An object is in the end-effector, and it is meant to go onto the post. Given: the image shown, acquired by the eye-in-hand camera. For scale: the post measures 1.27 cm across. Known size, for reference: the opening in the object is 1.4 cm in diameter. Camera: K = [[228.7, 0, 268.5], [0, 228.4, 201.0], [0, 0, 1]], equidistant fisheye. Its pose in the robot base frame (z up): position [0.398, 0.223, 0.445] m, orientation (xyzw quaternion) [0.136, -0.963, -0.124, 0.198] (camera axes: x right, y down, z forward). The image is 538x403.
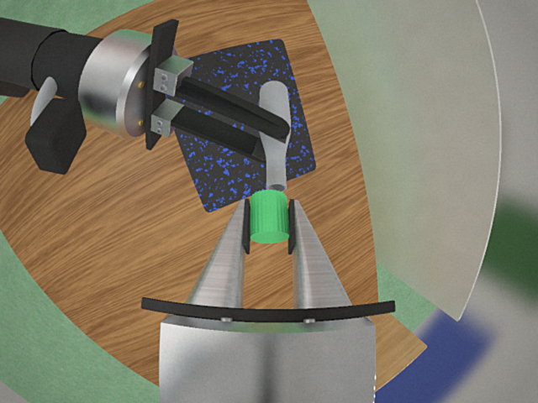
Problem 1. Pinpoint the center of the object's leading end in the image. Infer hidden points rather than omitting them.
(268, 199)
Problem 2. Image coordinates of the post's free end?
(276, 188)
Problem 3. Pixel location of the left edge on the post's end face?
(266, 188)
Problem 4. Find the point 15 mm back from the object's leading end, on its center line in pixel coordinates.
(269, 225)
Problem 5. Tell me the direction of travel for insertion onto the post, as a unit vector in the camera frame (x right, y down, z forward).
[0.00, -0.89, 0.46]
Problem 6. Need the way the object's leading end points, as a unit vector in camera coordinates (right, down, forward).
[-0.03, -0.89, 0.46]
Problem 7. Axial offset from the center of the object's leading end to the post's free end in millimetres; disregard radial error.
16 mm
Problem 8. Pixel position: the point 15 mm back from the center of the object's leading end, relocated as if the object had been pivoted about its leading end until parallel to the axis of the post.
(268, 225)
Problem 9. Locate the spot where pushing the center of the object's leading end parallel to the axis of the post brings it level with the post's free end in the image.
(268, 174)
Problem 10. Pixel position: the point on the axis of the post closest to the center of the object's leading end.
(277, 211)
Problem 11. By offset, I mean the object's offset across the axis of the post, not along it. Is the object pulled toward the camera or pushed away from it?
pulled
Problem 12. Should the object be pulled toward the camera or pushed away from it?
pushed
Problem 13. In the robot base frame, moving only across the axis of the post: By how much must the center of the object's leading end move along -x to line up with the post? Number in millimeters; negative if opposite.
12
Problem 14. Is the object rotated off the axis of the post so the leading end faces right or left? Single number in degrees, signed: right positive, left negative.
-2
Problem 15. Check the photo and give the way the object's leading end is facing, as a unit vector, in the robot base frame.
[0.03, -0.73, -0.68]
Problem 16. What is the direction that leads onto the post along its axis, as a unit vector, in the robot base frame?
[0.00, -0.74, -0.67]
